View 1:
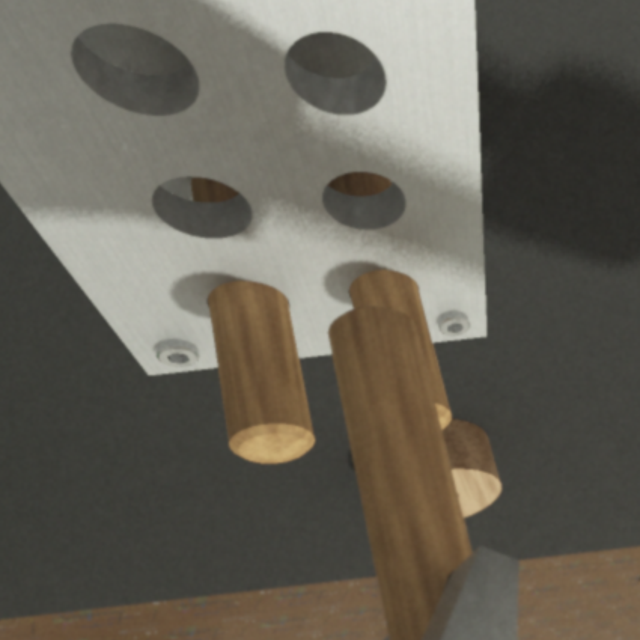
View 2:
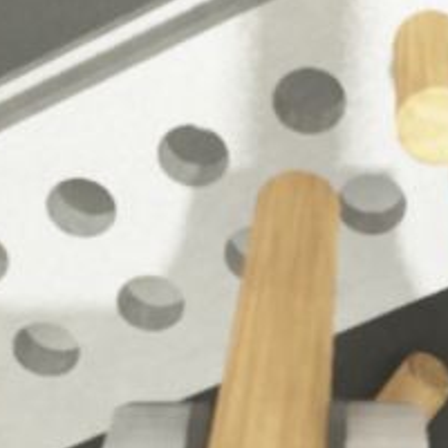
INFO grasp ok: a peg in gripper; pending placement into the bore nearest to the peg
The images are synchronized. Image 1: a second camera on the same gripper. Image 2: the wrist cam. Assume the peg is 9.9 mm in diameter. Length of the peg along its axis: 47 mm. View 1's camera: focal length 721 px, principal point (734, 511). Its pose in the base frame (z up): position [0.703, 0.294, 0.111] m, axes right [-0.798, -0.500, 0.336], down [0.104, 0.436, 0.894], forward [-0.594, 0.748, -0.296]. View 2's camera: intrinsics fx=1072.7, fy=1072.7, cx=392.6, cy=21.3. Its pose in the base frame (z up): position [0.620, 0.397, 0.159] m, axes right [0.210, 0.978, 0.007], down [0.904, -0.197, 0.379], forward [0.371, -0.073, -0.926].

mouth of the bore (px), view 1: (365, 202)
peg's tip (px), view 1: (372, 326)
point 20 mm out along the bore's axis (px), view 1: (394, 324)
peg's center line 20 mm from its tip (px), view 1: (404, 470)
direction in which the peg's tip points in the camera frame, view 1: [-0.33, -0.90, 0.29]
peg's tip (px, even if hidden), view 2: (298, 202)
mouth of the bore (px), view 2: (309, 101)
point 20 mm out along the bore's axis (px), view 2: (298, 177)
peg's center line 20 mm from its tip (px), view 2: (285, 308)
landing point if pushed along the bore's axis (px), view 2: (309, 120)
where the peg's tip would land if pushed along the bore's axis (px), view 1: (342, 195)

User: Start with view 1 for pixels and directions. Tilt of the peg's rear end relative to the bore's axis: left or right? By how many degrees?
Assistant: 0 degrees

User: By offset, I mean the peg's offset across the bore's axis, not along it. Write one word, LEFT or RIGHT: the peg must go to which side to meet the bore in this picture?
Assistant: RIGHT

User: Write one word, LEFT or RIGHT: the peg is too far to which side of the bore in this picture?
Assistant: LEFT

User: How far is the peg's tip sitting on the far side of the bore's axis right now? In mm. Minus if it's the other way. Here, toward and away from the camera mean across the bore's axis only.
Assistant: -1.3

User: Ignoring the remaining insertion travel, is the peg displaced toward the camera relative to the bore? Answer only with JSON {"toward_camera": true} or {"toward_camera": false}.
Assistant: {"toward_camera": true}

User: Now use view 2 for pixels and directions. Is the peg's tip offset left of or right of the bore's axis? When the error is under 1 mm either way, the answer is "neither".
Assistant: neither
